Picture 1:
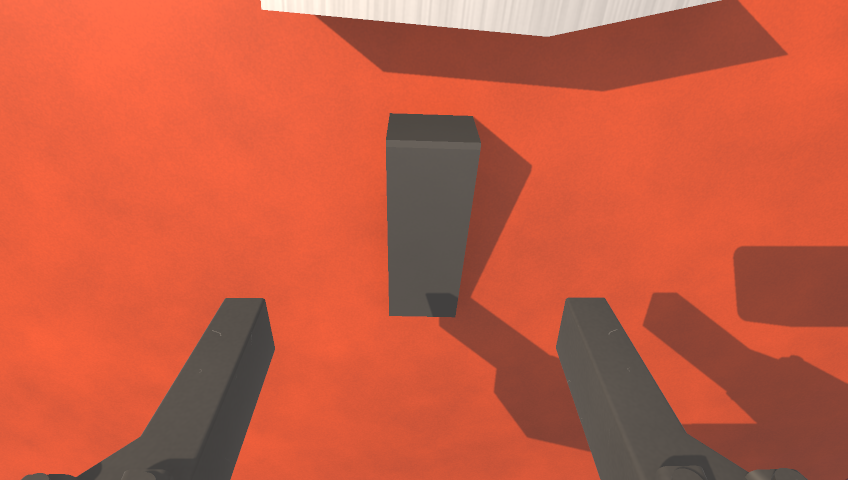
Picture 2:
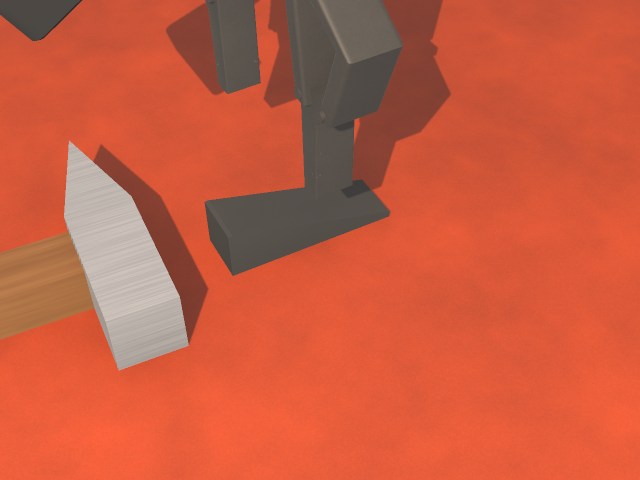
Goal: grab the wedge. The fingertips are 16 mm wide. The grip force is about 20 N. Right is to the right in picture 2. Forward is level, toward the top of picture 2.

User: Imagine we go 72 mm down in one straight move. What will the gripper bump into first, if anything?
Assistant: The table
